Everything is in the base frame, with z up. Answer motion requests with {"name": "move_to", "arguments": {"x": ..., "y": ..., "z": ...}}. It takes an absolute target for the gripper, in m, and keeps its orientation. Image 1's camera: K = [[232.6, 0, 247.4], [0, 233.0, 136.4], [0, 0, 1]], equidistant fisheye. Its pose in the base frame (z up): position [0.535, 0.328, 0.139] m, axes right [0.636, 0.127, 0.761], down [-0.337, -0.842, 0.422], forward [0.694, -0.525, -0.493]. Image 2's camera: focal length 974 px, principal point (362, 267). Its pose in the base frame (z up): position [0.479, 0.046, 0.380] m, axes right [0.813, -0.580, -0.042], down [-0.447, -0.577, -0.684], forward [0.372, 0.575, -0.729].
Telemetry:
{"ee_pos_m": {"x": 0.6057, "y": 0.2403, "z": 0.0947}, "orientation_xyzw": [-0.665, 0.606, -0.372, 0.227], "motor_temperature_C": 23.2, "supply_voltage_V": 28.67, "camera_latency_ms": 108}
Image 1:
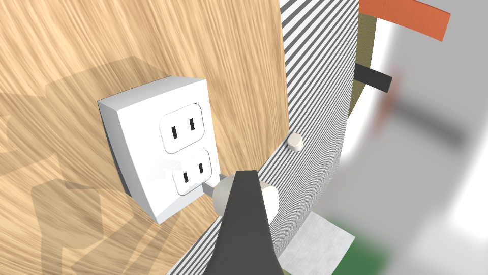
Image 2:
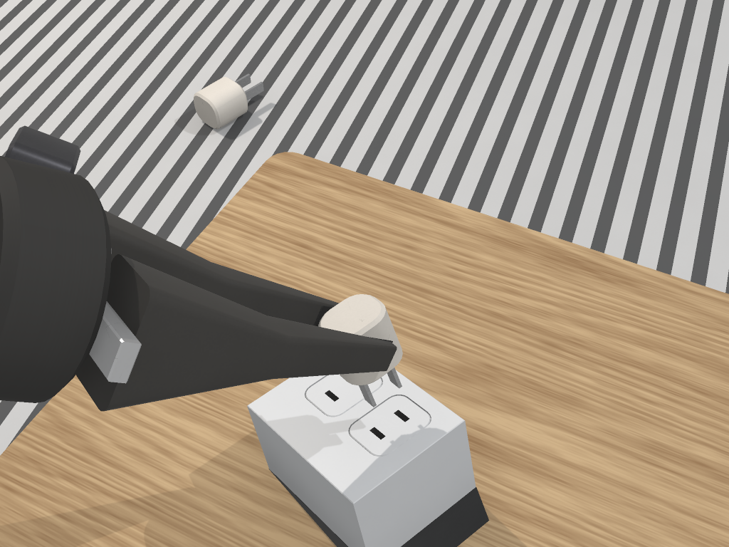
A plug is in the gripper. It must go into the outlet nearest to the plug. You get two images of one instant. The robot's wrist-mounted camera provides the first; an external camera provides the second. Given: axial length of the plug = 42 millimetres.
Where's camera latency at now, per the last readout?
108 ms
